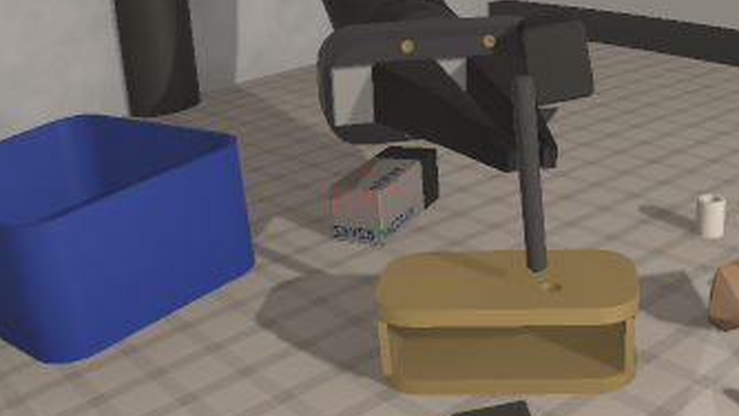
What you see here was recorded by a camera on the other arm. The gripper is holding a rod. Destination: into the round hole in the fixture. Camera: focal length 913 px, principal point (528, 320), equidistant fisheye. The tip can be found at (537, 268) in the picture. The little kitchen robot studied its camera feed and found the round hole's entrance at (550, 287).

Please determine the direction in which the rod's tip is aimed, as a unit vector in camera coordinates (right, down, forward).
[0.08, 0.87, 0.49]
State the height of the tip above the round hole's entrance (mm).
6.6 mm
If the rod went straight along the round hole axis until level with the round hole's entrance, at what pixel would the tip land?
(537, 287)
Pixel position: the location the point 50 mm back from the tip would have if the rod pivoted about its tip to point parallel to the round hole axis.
(533, 119)
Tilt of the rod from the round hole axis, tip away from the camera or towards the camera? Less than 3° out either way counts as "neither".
neither
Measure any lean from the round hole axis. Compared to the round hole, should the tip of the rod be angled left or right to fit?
Left.
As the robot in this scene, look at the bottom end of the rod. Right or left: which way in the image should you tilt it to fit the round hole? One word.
left
